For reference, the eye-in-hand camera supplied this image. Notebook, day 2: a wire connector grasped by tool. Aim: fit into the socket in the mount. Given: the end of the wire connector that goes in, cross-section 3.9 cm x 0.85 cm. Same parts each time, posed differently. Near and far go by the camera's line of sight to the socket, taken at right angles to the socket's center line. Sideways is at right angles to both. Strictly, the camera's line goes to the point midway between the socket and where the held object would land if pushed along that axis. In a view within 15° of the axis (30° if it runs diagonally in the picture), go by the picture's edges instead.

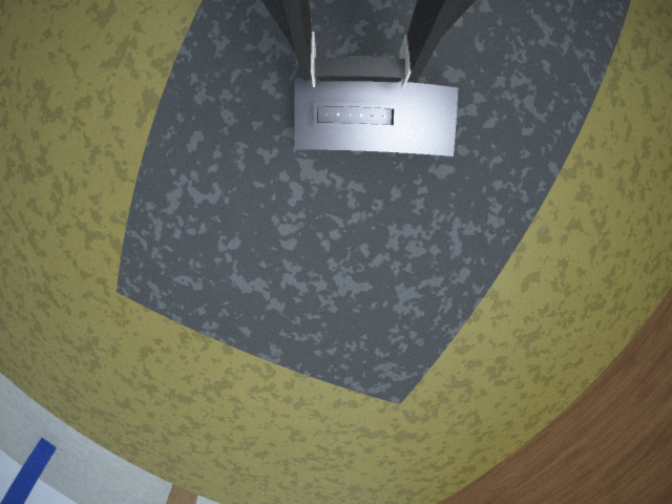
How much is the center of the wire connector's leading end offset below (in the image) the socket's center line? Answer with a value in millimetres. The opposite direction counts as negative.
-22
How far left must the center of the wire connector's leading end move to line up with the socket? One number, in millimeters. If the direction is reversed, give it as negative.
2
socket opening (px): [355, 115]

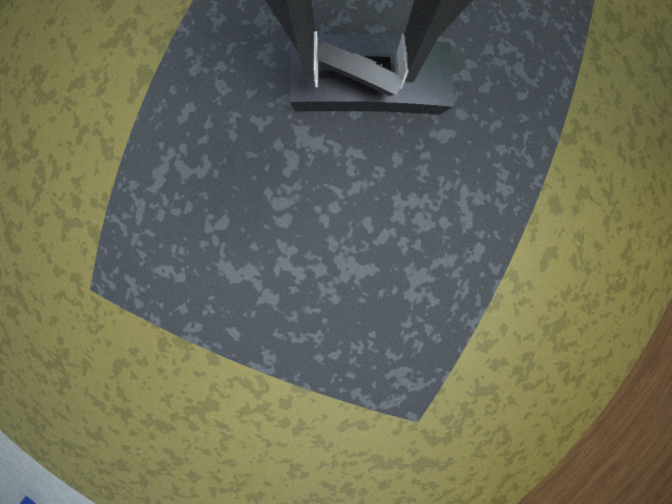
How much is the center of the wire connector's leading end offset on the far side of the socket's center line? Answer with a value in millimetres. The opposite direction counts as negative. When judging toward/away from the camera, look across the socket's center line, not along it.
-5
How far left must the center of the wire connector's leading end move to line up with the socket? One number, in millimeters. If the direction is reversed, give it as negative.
4
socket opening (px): [352, 63]

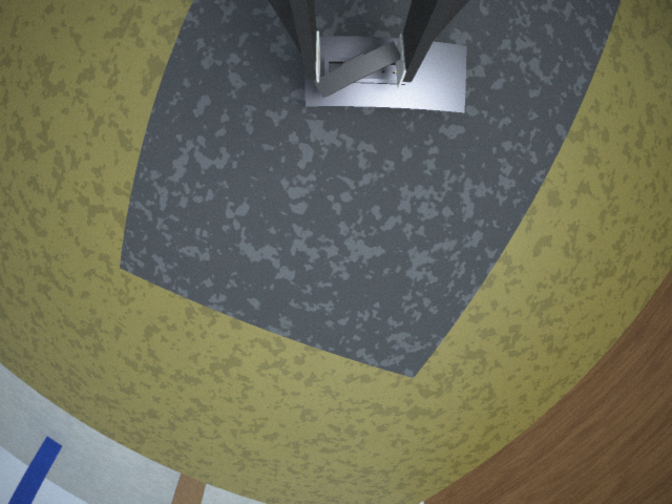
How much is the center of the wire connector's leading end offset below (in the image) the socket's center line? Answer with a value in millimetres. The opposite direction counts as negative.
1
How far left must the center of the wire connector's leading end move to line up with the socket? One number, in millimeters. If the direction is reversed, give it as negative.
-5
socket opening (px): [367, 70]

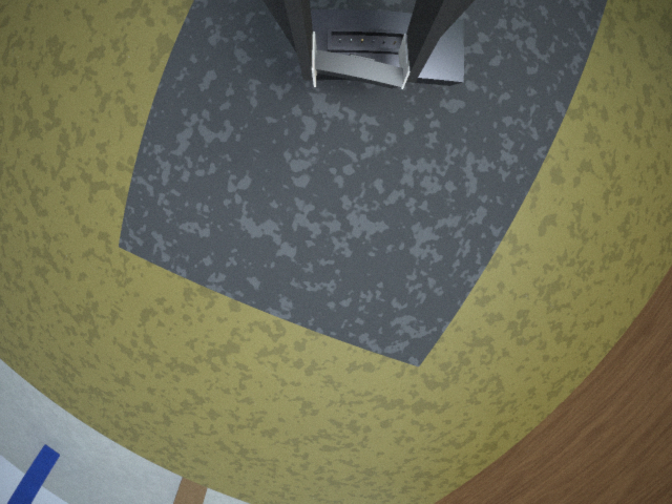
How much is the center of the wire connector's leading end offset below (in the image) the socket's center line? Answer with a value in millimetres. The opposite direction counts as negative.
21
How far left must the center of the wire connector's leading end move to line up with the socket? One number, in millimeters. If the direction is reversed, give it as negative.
-7
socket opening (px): [368, 39]

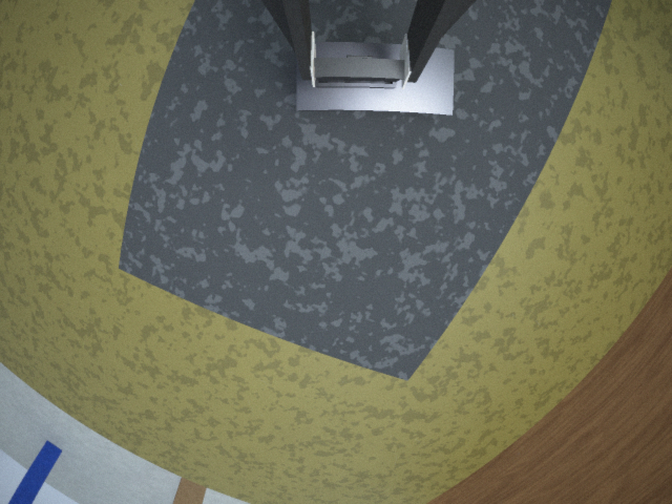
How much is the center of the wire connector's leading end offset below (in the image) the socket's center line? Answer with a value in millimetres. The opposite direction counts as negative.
0
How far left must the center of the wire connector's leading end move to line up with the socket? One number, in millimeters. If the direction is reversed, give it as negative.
0
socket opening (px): [356, 74]

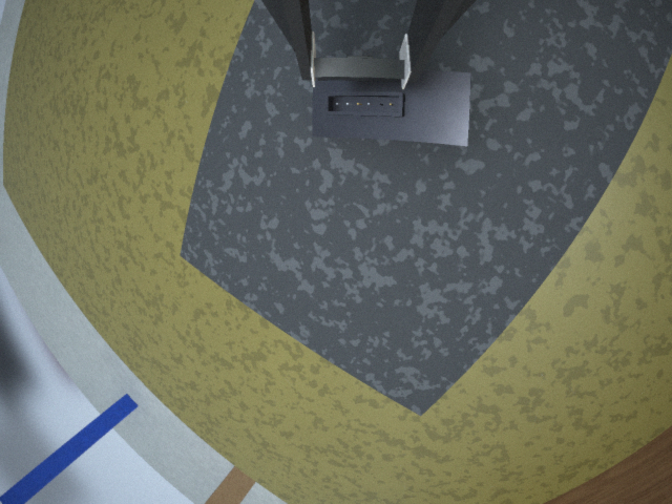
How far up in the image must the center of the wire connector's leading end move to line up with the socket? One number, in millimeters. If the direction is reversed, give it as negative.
-15
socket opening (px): [362, 103]

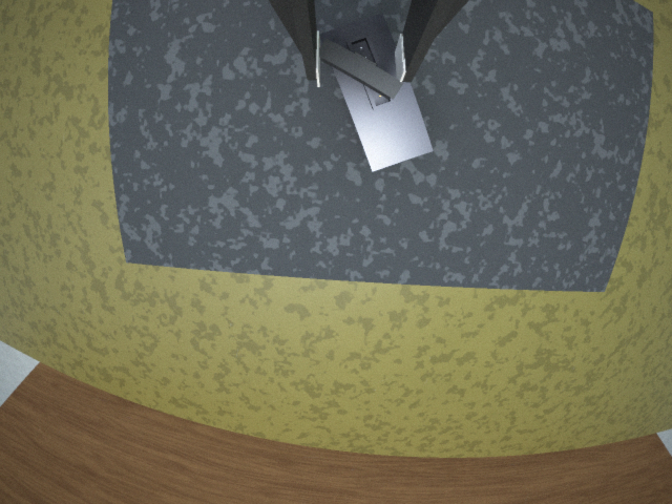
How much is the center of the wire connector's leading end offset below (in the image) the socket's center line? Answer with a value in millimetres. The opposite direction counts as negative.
3
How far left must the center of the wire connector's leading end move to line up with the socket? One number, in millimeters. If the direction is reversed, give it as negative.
-7
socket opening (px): [371, 71]

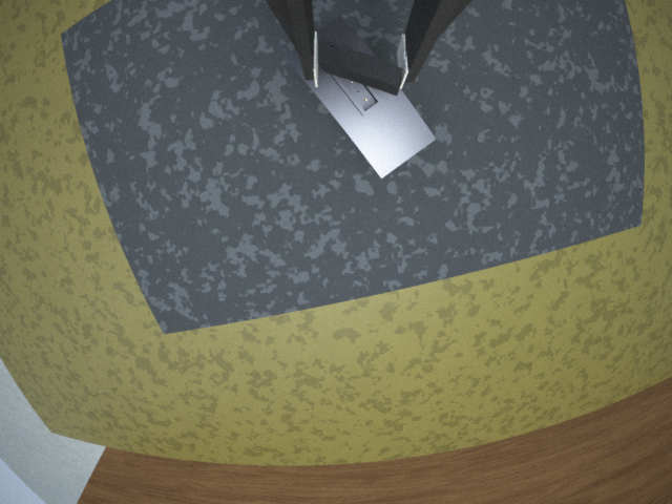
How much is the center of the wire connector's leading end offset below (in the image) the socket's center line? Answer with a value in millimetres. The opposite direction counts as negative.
0
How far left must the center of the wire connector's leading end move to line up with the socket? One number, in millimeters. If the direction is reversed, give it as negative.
7
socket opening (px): [348, 77]
